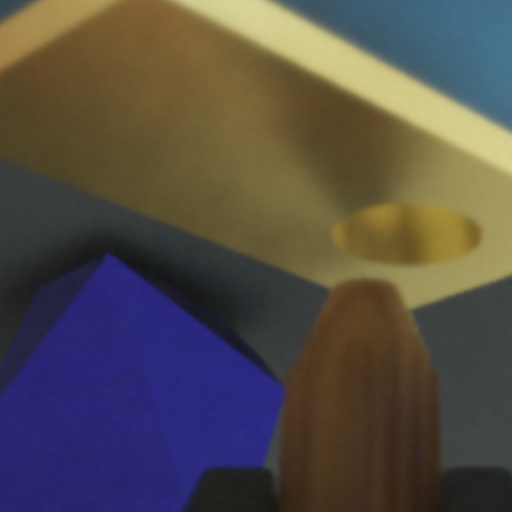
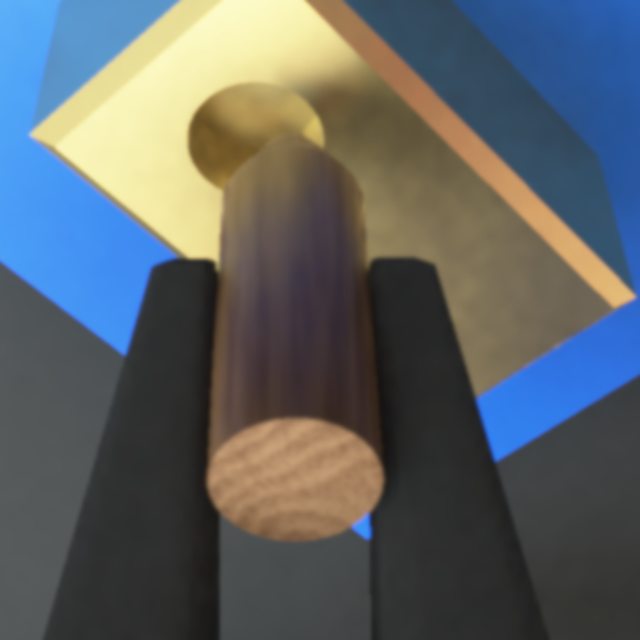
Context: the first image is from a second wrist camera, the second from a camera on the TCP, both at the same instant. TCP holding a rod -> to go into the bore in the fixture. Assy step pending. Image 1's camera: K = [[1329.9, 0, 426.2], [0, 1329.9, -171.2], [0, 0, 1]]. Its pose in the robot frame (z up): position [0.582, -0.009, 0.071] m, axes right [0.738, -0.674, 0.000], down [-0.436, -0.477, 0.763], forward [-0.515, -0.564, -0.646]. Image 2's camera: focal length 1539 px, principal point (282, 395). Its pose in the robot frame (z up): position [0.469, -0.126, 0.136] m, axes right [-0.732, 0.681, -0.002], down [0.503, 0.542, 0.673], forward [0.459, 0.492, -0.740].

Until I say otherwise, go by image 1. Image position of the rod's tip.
(366, 291)
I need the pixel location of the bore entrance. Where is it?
(407, 236)
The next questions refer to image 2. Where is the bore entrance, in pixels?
(255, 141)
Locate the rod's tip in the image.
(292, 160)
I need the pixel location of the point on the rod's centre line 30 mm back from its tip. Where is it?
(294, 421)
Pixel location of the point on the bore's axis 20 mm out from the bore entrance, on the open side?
(251, 296)
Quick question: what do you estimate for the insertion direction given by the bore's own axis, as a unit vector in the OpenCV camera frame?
[0.00, -0.67, 0.74]
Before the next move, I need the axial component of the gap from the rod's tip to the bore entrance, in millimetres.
4 mm
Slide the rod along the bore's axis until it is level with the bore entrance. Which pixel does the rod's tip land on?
(291, 133)
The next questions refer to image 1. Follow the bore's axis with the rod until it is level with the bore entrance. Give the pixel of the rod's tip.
(367, 240)
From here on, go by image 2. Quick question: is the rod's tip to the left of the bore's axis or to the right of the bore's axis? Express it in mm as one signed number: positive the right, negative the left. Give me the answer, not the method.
+3
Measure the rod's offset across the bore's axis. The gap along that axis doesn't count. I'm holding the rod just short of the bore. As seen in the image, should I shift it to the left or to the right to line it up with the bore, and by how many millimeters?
To the left, 3 mm
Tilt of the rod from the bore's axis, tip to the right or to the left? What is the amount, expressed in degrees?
0°
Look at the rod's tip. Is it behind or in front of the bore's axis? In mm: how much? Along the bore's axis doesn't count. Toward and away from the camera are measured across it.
in front, 1 mm
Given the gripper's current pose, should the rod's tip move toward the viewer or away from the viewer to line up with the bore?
away
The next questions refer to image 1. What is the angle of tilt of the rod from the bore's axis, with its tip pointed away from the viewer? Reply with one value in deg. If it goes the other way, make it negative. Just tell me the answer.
0
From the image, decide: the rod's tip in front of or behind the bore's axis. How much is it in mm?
behind, 1 mm
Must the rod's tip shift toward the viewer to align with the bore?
yes
